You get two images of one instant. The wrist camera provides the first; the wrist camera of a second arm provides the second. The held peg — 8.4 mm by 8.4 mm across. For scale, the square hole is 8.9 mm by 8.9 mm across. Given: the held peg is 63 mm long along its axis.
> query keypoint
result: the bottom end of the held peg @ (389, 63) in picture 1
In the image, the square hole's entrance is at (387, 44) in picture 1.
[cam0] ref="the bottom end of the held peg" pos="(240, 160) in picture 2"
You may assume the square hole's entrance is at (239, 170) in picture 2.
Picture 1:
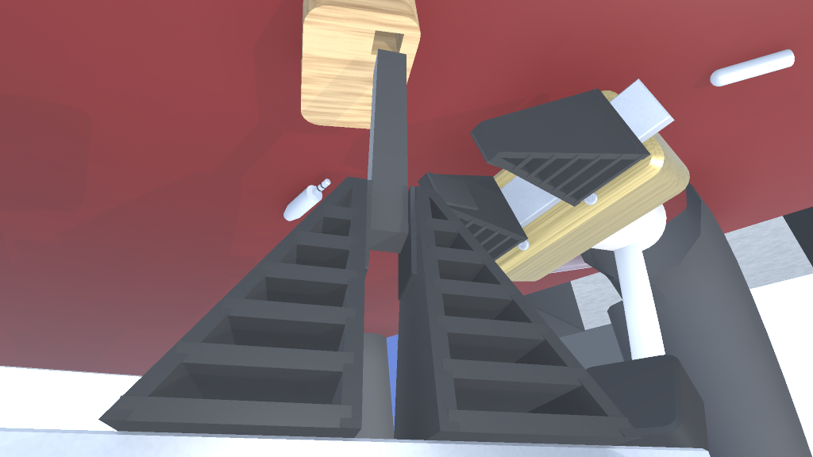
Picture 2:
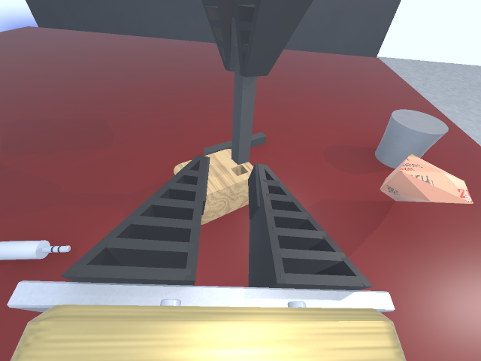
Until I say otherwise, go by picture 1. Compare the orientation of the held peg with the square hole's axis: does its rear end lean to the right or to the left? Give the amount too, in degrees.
left, 5°
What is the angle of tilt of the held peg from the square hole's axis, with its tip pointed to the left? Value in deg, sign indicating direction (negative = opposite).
-5
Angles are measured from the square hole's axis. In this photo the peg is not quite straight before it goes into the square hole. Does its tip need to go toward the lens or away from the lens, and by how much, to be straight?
Toward the lens, 6°
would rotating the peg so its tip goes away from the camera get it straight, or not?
no
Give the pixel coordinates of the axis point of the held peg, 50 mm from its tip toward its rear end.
(386, 193)
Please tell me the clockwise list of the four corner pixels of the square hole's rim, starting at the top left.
(375, 30), (404, 34), (398, 57), (370, 54)
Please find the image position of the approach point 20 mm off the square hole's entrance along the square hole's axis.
(392, 91)
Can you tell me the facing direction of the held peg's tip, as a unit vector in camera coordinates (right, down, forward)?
[-0.01, -0.82, 0.57]
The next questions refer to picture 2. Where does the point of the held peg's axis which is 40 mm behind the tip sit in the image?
(244, 96)
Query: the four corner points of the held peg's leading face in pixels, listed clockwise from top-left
(231, 158), (242, 156), (249, 161), (238, 165)
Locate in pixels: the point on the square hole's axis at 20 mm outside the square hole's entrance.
(241, 145)
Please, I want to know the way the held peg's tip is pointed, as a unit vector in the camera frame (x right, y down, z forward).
[-0.06, 0.81, 0.58]
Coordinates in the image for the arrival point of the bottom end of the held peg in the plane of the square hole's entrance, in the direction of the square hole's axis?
(239, 170)
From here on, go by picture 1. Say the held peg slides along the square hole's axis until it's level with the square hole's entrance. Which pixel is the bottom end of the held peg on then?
(387, 44)
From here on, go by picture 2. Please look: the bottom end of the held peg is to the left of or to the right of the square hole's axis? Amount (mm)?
0 mm
